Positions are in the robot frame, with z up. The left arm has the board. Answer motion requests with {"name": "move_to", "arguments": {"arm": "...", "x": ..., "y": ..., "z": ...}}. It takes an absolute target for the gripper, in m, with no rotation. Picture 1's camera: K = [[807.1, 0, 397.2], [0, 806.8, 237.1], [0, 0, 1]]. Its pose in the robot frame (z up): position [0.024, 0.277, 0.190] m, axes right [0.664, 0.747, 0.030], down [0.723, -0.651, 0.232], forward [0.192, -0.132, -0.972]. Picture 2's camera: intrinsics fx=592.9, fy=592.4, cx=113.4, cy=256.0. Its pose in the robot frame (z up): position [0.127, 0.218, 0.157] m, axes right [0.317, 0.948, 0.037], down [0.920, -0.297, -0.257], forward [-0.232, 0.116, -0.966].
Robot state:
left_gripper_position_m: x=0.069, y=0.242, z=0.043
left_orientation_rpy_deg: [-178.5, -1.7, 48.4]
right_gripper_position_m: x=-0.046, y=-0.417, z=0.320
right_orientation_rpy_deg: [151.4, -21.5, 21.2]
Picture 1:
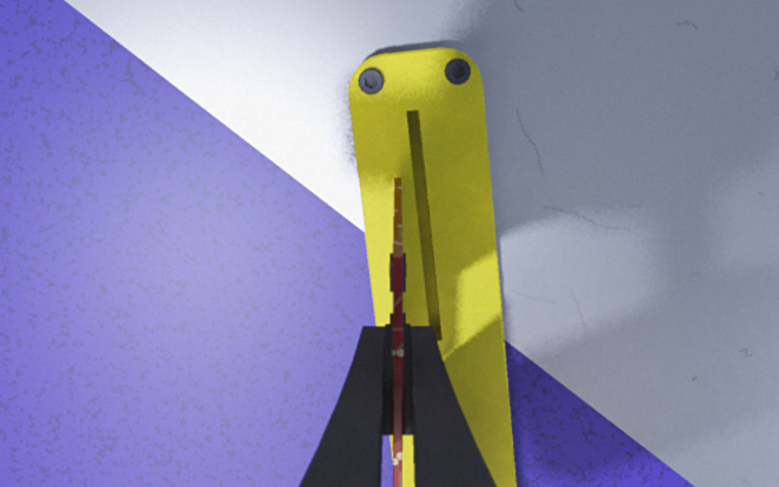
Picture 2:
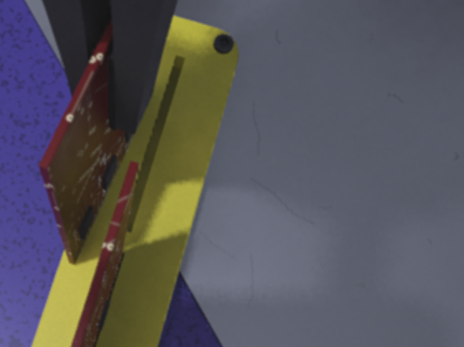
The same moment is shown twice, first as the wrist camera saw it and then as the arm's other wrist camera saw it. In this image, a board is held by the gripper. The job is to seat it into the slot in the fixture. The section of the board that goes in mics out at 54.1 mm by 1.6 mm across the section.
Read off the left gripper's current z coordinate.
0.043
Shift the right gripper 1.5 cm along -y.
{"name": "move_to", "arguments": {"arm": "right", "x": -0.046, "y": -0.432, "z": 0.320}}
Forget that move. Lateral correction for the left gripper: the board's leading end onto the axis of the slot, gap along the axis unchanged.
{"name": "move_to", "arguments": {"arm": "left", "x": 0.062, "y": 0.256, "z": 0.043}}
